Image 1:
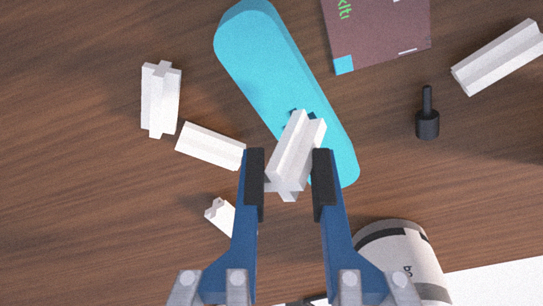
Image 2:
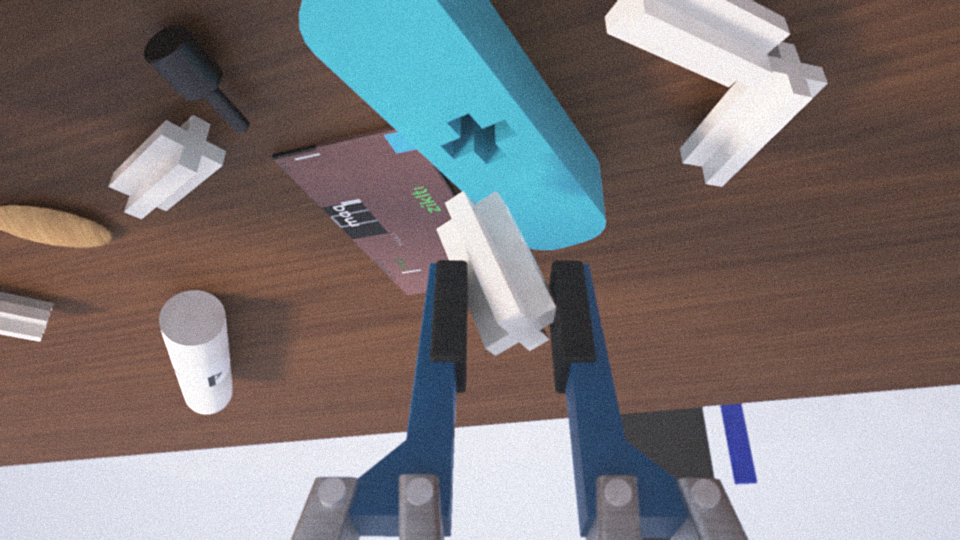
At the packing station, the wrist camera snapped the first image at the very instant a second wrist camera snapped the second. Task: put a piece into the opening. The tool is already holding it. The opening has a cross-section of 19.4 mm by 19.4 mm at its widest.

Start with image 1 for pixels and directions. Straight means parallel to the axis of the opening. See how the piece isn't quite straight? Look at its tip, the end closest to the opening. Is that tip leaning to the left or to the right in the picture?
Right
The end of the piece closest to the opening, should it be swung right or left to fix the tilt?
It should be swung left.
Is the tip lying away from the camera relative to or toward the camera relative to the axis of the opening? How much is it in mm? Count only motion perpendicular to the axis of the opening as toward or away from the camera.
9.7 mm toward
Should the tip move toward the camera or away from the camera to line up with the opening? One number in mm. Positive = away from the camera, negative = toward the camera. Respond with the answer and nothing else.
9.7
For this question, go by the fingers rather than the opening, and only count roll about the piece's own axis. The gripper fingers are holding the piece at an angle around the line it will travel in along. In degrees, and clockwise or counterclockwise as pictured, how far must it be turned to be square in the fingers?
28 degrees, clockwise
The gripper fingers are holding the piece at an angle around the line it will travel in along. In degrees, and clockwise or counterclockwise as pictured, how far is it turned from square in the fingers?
28 degrees, counterclockwise
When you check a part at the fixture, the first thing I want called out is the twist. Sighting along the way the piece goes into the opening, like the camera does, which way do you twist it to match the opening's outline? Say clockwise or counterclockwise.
counterclockwise
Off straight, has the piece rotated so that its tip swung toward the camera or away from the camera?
Toward the camera
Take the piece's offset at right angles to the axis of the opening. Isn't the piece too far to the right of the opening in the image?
Yes
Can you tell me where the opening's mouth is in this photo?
(299, 124)
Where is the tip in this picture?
(306, 125)
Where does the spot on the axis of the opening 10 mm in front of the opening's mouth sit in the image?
(300, 135)
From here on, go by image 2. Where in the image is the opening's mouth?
(478, 140)
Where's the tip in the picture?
(470, 215)
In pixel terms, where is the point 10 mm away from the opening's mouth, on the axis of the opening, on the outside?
(477, 171)
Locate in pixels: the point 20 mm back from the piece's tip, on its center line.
(497, 273)
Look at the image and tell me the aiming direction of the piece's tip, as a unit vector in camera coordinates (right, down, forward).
[-0.33, -0.75, 0.58]
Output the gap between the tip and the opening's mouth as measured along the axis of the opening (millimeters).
16.4
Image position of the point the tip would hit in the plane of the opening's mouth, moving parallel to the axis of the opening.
(471, 164)
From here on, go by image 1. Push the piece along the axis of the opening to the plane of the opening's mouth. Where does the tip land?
(303, 107)
